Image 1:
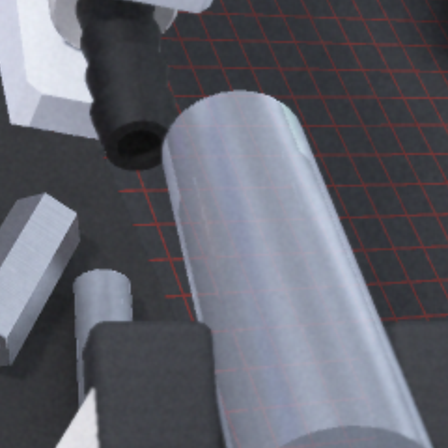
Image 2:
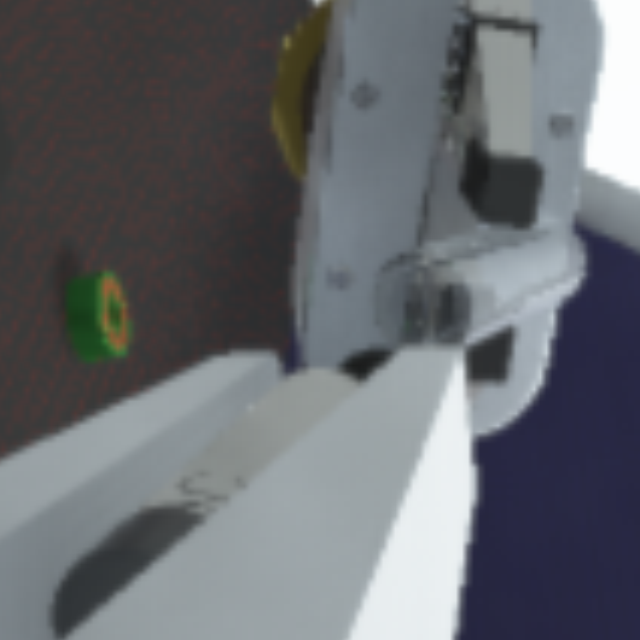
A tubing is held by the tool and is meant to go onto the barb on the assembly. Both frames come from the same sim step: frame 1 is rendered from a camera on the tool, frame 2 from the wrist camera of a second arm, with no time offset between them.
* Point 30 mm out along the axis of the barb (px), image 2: x=434, y=318
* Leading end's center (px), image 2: x=421, y=306
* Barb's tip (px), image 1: x=139, y=146
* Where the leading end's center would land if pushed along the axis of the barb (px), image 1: x=226, y=125
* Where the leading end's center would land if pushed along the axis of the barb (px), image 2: x=414, y=313
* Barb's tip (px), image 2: x=381, y=374
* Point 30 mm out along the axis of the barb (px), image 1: x=179, y=374
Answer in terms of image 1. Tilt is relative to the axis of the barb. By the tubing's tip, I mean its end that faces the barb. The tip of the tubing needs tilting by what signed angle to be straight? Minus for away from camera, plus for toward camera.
+11°
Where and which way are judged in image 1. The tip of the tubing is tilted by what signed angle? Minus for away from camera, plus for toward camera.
-11°
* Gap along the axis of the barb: 3.8 mm
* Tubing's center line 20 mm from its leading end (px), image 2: x=478, y=283
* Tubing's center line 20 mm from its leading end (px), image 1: x=269, y=269
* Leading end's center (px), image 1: x=232, y=150
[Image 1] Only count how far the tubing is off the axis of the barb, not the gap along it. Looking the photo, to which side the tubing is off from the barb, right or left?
Right
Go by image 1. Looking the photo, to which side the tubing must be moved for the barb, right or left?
Left
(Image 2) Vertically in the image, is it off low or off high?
High
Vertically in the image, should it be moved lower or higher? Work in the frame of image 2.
Lower
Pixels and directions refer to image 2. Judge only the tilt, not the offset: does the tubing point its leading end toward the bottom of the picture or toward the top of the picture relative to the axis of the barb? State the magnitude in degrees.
4° up
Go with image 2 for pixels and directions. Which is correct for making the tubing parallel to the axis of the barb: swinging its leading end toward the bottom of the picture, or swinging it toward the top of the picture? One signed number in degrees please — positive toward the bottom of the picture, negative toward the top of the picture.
4
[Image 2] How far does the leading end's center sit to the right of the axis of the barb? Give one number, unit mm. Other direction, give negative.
4.9
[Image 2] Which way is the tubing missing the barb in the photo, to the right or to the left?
It's missing it to the right.
